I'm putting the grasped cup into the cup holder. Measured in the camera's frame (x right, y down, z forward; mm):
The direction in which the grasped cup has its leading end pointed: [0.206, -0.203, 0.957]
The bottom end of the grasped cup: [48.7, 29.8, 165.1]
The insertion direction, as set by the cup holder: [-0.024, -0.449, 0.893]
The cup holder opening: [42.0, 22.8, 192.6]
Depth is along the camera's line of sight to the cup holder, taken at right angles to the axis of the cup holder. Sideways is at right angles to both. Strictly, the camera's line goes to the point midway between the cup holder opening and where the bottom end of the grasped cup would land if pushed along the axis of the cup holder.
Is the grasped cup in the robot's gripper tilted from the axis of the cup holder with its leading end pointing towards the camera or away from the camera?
away
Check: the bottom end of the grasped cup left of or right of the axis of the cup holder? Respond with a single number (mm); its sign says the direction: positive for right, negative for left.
8.1
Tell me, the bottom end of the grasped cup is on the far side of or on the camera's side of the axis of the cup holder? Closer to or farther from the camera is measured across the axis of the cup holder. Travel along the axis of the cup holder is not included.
camera's side
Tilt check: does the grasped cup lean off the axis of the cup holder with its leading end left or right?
right
